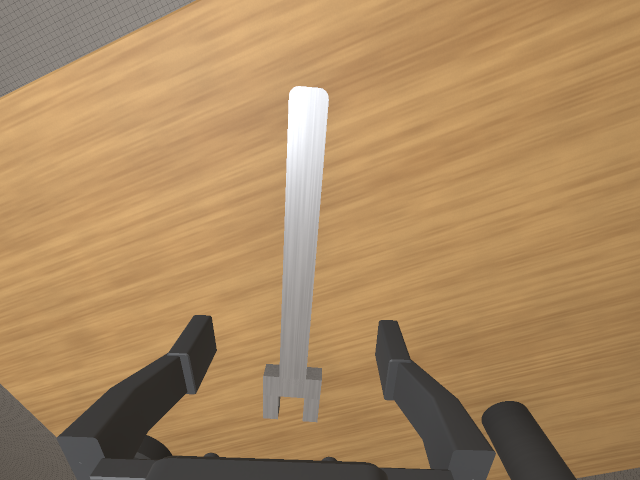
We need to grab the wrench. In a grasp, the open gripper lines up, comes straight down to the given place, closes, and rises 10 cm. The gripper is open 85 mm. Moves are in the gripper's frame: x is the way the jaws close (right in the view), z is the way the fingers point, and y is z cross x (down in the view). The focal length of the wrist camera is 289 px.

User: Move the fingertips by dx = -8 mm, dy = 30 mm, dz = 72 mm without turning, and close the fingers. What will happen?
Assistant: It's held firmly, and lifts cleanly.

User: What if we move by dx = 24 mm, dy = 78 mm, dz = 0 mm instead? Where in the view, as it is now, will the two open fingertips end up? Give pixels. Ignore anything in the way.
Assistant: (268, 434) and (404, 438)

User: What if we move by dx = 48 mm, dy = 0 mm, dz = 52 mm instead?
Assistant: (311, 284) and (435, 287)

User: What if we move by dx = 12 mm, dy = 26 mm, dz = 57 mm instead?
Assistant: (262, 310) and (377, 313)

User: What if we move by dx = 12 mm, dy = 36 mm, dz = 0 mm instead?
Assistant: (243, 384) and (392, 388)
